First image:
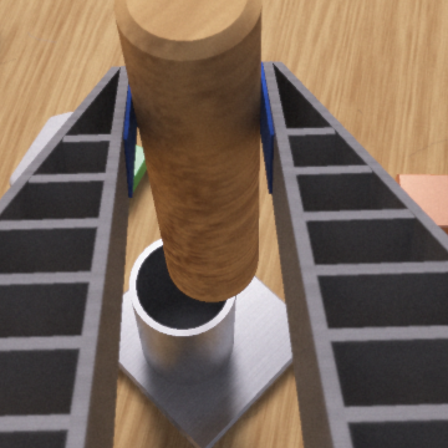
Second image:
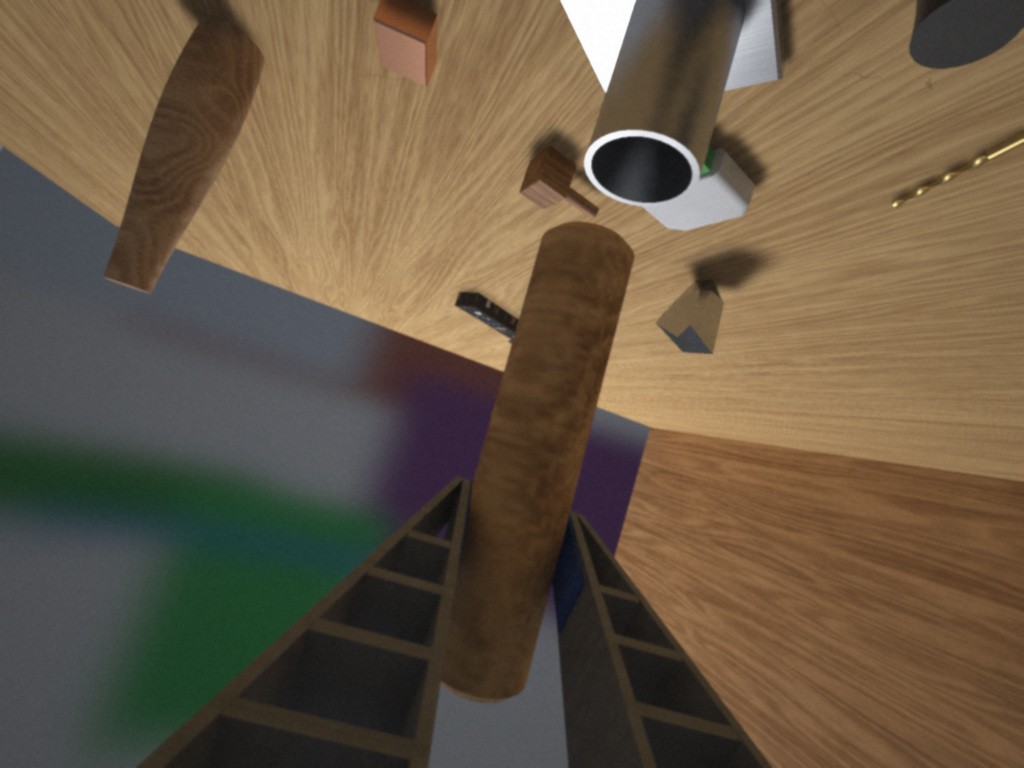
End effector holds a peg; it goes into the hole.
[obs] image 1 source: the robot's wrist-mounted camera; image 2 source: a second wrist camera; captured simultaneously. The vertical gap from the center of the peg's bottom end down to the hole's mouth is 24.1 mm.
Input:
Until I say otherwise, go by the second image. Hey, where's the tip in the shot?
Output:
[589, 242]
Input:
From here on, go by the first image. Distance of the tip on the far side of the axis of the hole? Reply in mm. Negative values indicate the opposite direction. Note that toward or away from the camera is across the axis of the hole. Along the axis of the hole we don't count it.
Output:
-4.6
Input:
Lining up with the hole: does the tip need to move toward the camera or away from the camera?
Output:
Away
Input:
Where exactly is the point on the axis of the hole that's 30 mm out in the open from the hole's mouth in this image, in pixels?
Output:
[179, 234]
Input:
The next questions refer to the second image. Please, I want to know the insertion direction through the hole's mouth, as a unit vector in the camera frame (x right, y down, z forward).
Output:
[0.30, -0.95, 0.12]
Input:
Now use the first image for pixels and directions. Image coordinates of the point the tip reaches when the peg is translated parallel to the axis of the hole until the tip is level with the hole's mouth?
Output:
[213, 298]
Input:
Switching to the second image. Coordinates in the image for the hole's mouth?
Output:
[639, 172]
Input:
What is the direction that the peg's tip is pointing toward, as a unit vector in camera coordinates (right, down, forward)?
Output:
[0.27, -0.96, 0.12]
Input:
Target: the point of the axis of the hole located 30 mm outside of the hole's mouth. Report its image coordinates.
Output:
[606, 282]
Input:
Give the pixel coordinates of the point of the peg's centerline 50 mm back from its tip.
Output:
[533, 451]
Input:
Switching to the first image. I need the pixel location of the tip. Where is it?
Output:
[212, 261]
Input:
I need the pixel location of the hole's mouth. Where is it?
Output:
[183, 283]
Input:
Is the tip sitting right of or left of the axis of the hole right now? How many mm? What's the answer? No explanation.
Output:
Right, 7.7 mm
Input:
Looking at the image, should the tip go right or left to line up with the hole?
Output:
Left
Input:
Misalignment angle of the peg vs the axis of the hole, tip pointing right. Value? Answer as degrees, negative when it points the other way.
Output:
2
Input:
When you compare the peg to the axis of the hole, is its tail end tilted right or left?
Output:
Left
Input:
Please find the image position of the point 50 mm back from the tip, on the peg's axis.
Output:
[202, 156]
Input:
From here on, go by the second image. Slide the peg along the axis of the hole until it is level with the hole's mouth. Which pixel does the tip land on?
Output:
[617, 150]
